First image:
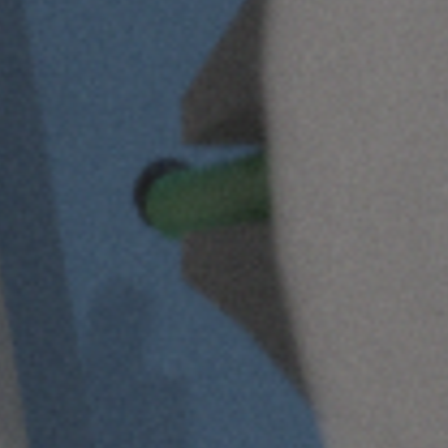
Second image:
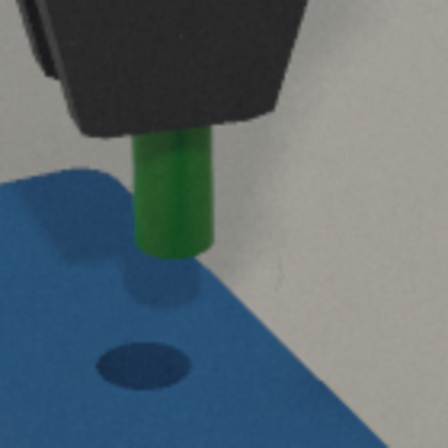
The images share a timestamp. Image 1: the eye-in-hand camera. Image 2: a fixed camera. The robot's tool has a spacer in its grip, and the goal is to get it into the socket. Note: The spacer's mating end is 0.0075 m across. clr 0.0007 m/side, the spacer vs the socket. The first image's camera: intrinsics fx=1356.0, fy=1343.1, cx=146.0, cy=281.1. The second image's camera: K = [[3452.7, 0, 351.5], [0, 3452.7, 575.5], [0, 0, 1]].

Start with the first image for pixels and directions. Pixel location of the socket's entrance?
[170, 195]
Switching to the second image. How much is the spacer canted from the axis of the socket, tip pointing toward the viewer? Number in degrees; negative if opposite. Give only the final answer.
-3
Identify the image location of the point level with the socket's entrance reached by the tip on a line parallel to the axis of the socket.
[175, 350]
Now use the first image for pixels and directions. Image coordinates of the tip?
[179, 207]
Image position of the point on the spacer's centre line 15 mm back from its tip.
[240, 195]
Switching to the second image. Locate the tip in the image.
[174, 238]
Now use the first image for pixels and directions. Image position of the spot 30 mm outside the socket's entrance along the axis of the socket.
[284, 181]
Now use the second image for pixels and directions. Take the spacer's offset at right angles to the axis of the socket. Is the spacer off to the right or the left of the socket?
It's off to the right.
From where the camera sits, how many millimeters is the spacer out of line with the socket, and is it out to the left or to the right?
3 mm, to the right
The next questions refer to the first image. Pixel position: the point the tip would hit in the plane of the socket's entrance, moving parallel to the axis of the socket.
[140, 211]
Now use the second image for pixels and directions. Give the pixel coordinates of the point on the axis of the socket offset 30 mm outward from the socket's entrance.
[139, 78]
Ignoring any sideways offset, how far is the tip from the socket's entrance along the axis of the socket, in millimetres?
12 mm
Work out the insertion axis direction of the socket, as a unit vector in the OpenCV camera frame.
[-0.02, 0.83, 0.56]
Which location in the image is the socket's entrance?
[144, 365]
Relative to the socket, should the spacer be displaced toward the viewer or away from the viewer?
Toward the viewer
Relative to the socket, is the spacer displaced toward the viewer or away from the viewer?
Away from the viewer
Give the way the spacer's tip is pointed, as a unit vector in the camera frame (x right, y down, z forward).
[-0.01, 0.80, 0.60]
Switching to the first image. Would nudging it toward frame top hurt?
No
